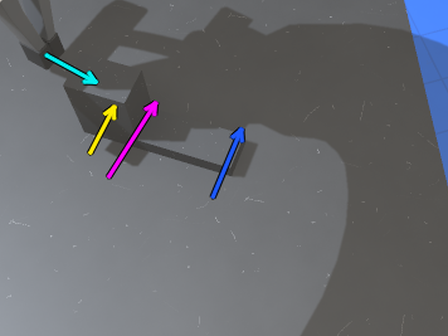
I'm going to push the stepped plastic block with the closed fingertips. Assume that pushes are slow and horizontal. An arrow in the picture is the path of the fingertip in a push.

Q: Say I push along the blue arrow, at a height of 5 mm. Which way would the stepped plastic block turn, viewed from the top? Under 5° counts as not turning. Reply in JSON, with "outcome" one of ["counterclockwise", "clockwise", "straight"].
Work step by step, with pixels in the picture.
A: The push goes from (212, 196) to (241, 129).
In the picture, it goes mostly up.
The center of mass is at (131, 112). Projected to the push's height, it's at (136, 126).
The push's line passes right of the center of mass.
Pushing up, right of the center of mass, turns it counterclockwise.
Answer: {"outcome": "counterclockwise"}
